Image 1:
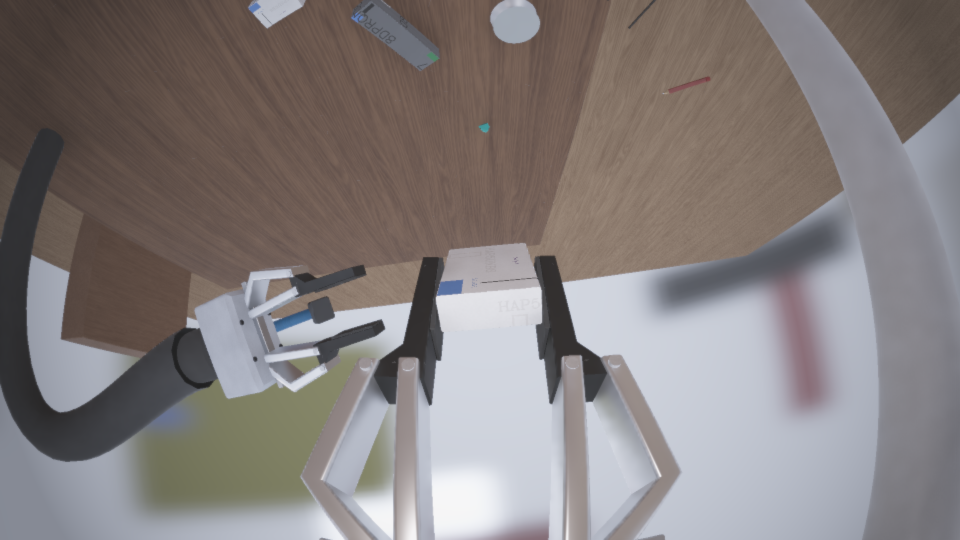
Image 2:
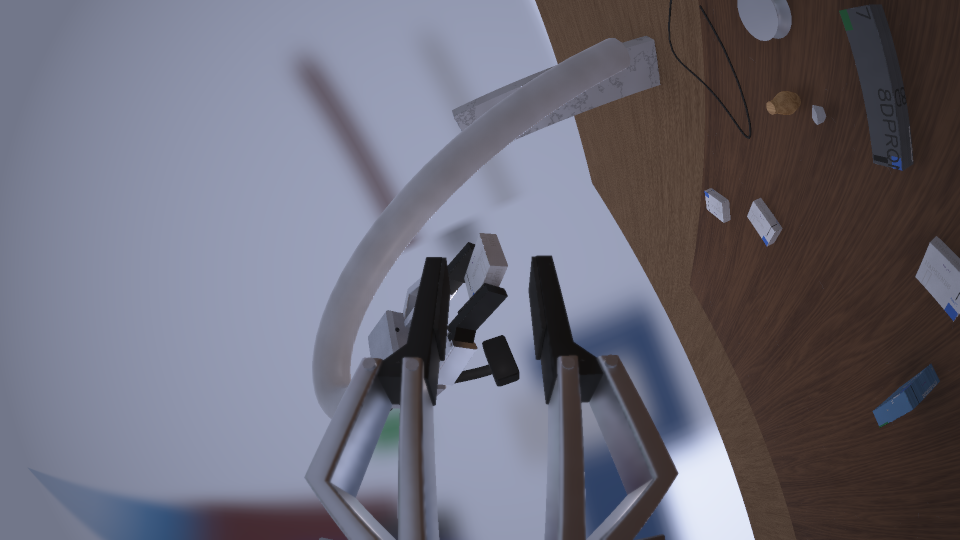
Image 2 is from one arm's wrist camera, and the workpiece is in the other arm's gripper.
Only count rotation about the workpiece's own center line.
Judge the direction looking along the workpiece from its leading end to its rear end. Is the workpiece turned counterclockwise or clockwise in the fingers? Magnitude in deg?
clockwise, 5°
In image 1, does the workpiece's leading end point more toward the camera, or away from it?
away
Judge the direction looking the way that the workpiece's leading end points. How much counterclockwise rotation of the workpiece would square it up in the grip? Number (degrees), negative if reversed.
-5
